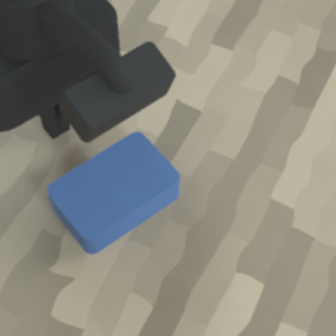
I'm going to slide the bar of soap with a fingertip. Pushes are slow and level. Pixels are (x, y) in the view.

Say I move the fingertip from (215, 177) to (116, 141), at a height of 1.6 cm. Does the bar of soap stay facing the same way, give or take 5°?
No.
